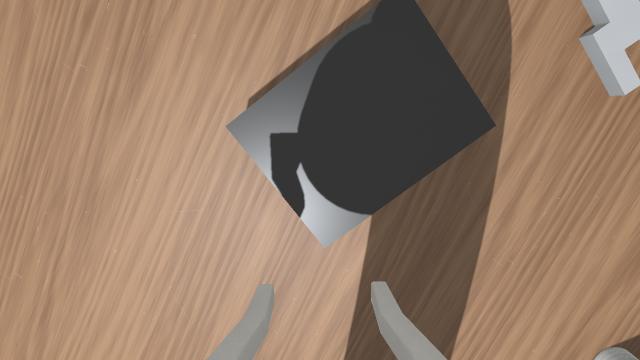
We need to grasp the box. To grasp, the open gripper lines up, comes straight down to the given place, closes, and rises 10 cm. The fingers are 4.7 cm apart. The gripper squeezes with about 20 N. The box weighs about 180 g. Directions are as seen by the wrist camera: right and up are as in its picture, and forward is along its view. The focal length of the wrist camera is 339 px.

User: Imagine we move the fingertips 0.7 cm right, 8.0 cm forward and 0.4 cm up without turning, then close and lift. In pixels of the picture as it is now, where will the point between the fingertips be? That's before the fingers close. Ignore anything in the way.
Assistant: (331, 250)

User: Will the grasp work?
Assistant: No

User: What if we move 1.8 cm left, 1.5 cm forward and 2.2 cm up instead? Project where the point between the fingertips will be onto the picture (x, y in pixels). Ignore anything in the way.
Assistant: (289, 241)

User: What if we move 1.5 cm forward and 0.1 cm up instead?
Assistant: (322, 280)

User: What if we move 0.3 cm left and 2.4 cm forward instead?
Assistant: (316, 278)

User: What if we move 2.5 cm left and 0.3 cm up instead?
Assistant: (271, 285)

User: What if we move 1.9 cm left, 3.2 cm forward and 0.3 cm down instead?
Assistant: (290, 278)

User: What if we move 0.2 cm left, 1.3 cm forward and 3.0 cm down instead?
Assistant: (319, 342)

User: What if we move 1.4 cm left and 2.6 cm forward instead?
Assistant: (297, 277)

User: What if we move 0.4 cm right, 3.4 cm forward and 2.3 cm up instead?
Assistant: (329, 235)
